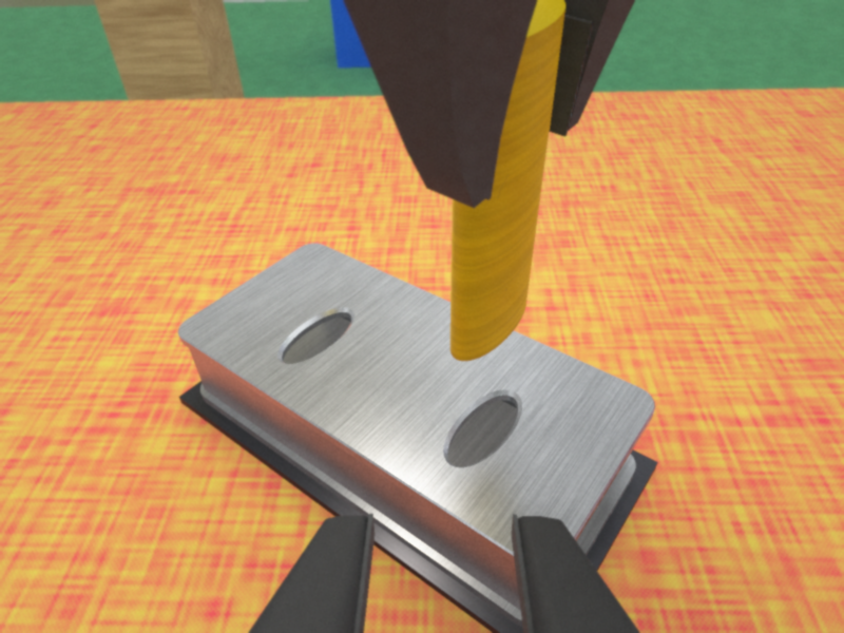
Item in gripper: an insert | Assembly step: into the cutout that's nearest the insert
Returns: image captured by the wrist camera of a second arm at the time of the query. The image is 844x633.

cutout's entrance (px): x=484, y=426
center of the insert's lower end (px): x=489, y=322
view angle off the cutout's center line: 39 degrees
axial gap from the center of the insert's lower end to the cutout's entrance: 33.8 mm
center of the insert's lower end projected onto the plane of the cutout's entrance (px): x=483, y=427
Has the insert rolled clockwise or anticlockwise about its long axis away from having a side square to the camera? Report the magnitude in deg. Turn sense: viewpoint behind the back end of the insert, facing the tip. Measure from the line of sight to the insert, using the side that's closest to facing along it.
clockwise, 27 degrees
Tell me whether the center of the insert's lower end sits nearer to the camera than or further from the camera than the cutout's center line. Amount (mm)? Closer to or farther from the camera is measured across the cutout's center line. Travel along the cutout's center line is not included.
nearer, 0.2 mm
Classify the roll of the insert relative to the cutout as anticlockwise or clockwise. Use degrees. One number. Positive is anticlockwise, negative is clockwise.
3
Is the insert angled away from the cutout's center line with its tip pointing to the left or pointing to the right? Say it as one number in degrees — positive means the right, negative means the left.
-1
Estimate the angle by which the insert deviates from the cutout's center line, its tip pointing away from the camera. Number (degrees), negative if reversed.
3
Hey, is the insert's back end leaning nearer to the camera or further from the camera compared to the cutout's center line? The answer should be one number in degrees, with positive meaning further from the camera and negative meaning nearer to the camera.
-3
